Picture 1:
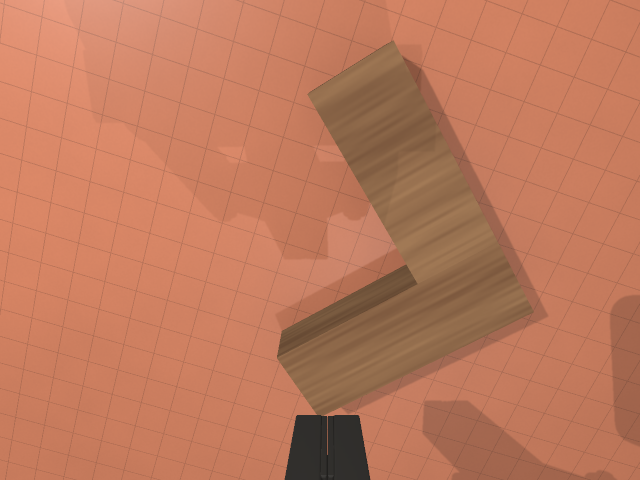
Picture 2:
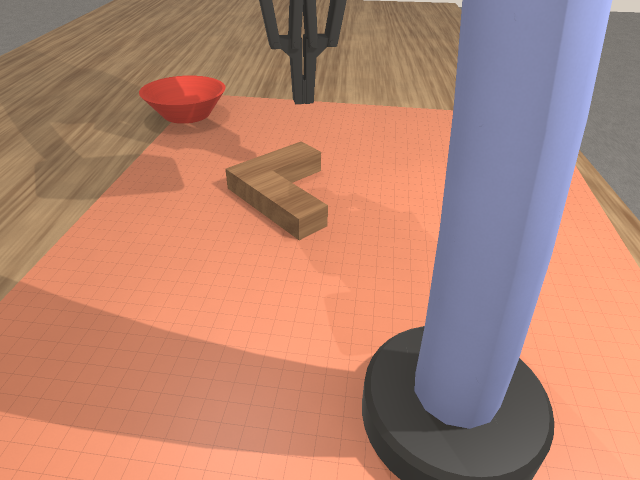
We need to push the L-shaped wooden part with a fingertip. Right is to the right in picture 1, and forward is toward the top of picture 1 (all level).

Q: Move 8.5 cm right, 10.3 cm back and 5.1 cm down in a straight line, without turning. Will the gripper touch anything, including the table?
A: No.
